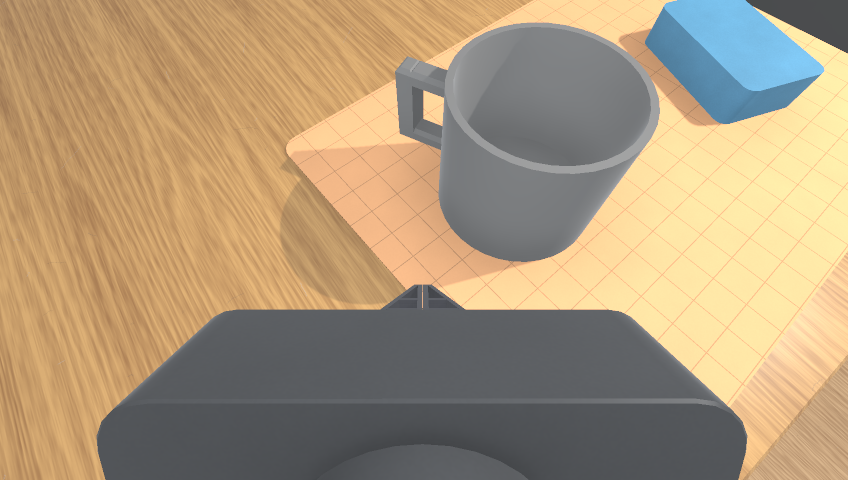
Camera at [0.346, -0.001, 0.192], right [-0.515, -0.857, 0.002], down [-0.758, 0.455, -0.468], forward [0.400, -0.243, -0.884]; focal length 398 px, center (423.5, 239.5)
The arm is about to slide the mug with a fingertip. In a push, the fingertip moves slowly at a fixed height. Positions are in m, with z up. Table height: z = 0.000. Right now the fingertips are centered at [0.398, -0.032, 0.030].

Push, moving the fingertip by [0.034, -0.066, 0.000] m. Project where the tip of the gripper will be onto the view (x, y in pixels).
[500, 173]

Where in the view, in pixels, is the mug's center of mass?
[515, 155]

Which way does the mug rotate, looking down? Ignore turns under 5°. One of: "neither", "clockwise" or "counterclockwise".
neither
